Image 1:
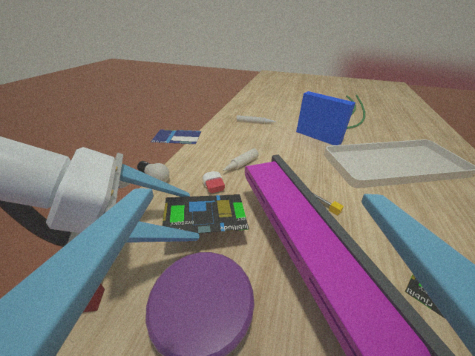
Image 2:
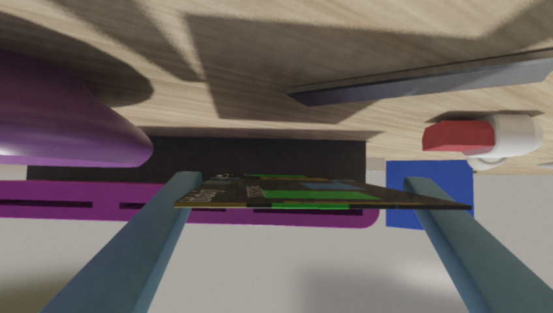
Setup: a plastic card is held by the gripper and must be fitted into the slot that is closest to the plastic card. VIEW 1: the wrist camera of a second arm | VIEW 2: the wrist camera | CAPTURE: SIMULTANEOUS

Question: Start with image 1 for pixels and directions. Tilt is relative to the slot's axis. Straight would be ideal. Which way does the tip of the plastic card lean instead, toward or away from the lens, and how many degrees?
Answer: Toward the lens, 3°

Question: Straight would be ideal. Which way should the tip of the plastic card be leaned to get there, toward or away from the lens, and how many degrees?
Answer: Away from the lens, 3°

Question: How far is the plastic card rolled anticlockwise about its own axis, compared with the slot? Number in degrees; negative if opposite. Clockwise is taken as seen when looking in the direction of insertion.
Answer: 0

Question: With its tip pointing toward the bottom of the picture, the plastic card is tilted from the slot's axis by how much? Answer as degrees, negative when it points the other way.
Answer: +9

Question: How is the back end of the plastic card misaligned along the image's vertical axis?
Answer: Tilted up

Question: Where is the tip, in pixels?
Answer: (244, 210)

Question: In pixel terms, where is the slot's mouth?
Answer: (255, 186)

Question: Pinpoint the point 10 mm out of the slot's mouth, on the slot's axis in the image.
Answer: (246, 188)

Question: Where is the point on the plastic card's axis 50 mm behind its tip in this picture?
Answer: (198, 213)

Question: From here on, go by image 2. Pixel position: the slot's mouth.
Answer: (307, 211)

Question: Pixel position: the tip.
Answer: (276, 176)

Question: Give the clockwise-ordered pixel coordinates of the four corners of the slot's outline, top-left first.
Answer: (253, 206), (363, 209), (363, 215), (253, 212)

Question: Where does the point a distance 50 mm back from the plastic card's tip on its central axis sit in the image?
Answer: (295, 186)

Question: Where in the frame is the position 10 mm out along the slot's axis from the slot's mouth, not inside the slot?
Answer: (309, 213)

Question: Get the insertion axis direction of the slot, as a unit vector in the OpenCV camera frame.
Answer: [0.03, 0.08, 1.00]

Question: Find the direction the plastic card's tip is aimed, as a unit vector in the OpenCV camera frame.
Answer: [-0.12, 0.00, 0.99]

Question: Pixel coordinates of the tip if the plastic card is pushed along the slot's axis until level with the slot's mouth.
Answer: (277, 176)

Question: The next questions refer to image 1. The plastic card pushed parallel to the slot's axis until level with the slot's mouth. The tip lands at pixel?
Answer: (259, 207)
